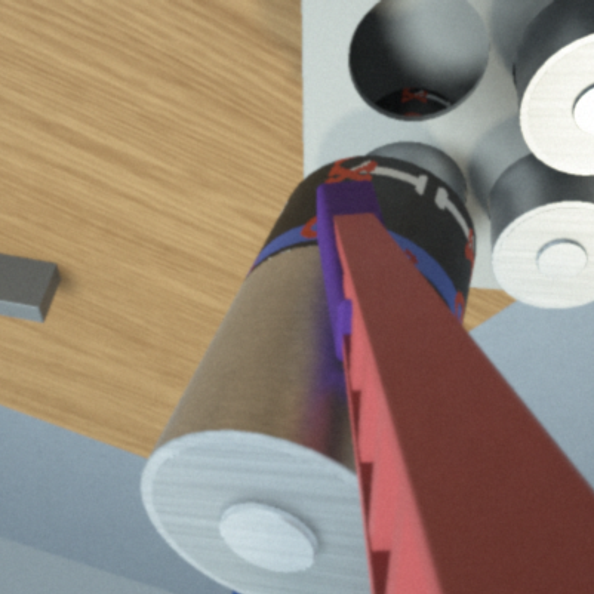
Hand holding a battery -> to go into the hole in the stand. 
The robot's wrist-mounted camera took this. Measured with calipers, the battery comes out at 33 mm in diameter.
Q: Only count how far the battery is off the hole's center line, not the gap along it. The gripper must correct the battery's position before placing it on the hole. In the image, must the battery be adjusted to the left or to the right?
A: To the right
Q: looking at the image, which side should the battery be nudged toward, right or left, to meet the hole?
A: right
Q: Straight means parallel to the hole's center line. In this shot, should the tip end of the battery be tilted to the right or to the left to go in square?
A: It should be tilted to the left.
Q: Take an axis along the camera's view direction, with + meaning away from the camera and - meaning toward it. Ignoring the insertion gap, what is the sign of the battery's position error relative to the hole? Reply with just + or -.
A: -
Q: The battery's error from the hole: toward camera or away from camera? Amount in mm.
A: Toward camera, 3.5 mm.
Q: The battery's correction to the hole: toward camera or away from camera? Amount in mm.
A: Away from camera, 3.5 mm.
